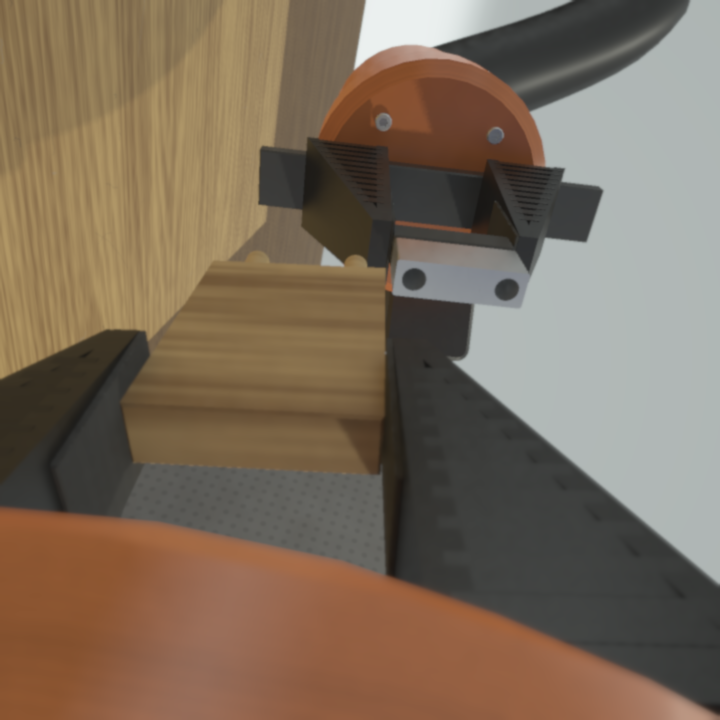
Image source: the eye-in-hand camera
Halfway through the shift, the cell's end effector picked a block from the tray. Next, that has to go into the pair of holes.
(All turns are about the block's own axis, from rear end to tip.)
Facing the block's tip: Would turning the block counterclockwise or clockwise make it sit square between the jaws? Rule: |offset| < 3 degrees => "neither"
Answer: neither
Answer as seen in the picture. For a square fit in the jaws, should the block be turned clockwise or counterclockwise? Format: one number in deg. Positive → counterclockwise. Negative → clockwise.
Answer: 0
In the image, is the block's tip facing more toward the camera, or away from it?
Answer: away
